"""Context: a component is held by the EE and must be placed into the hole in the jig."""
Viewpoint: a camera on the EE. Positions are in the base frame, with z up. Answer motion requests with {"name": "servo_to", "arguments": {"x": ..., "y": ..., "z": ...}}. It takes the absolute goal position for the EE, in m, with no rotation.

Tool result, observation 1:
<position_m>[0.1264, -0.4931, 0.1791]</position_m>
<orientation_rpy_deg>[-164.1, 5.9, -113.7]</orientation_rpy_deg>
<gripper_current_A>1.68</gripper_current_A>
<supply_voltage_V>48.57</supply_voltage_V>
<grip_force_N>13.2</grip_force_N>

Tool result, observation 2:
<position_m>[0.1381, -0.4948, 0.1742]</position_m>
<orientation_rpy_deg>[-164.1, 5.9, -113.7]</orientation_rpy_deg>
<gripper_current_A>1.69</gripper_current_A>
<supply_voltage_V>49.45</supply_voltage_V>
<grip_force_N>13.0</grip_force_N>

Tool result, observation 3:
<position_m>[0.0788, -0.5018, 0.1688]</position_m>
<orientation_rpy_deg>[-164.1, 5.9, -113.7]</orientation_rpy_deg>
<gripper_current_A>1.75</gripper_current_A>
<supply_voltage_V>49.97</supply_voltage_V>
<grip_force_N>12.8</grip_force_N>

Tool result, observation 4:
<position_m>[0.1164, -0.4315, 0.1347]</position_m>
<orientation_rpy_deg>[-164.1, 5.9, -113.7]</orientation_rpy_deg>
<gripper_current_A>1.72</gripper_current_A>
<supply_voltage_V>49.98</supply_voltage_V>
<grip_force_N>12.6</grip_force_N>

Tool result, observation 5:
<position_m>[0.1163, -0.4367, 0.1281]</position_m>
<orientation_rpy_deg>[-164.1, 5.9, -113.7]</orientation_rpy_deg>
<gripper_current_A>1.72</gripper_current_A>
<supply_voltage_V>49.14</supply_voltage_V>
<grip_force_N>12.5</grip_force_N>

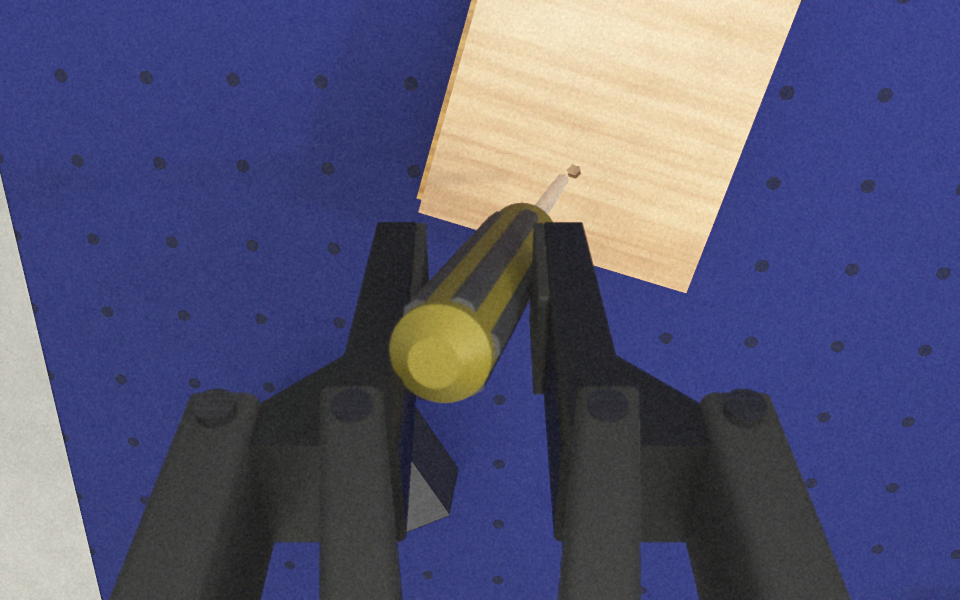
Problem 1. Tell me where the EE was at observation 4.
[0.1164, -0.4315, 0.1347]
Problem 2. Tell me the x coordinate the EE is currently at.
0.1163
